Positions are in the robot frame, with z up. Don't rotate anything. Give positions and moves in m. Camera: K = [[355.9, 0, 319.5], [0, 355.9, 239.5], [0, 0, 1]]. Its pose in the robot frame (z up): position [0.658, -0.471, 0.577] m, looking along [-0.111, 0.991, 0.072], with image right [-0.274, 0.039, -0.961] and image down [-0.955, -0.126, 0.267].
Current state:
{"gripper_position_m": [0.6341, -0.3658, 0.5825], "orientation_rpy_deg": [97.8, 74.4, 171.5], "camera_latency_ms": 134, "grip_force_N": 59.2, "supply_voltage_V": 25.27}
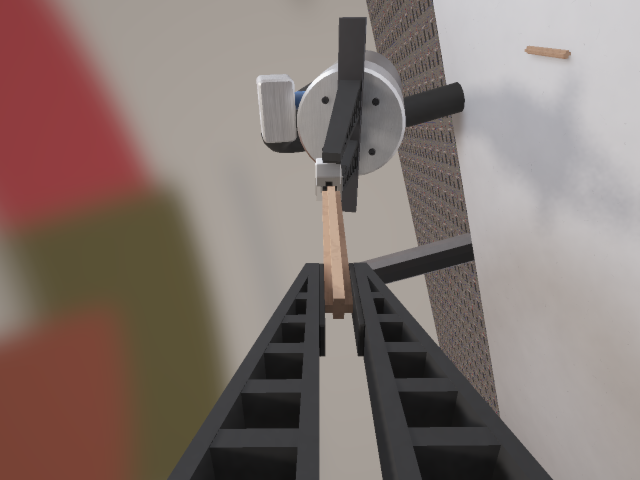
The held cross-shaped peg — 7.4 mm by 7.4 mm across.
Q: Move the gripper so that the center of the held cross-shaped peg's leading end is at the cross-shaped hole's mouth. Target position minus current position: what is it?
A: [0.0025, 0.0141, 0.0004]
